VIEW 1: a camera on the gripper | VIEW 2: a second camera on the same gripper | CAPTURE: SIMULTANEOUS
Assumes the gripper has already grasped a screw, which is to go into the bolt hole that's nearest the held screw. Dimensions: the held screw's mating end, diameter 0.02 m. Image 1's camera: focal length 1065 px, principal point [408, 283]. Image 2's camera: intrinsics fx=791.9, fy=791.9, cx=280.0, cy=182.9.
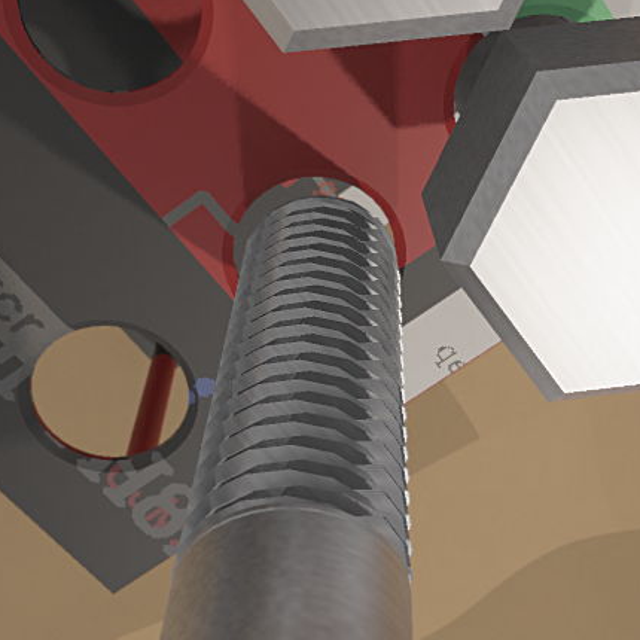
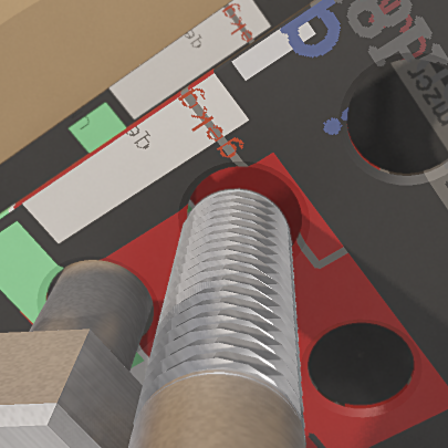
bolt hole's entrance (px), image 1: [314, 256]
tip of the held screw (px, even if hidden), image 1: [322, 262]
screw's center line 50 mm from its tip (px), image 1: [298, 532]
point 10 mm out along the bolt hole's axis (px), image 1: [315, 287]
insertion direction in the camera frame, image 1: [-0.09, -0.41, 0.91]
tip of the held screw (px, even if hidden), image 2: [236, 237]
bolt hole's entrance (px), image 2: [243, 221]
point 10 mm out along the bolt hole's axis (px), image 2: [238, 248]
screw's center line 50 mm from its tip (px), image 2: [222, 405]
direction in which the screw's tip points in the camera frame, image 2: [-0.02, -0.34, 0.94]
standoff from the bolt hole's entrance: 4.3 mm
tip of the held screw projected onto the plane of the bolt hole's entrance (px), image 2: [238, 226]
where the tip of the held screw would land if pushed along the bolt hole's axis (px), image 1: [321, 249]
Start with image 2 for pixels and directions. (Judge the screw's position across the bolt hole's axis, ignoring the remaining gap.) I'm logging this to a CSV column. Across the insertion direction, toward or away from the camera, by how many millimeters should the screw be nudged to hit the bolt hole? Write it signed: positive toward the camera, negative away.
1.2
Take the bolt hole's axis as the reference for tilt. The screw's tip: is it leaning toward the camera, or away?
away
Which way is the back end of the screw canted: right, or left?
It's canted right.
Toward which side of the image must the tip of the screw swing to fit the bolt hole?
Right
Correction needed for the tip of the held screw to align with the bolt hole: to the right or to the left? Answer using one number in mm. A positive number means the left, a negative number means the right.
-0.8
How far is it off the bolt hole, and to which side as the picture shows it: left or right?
0.8 mm to the left
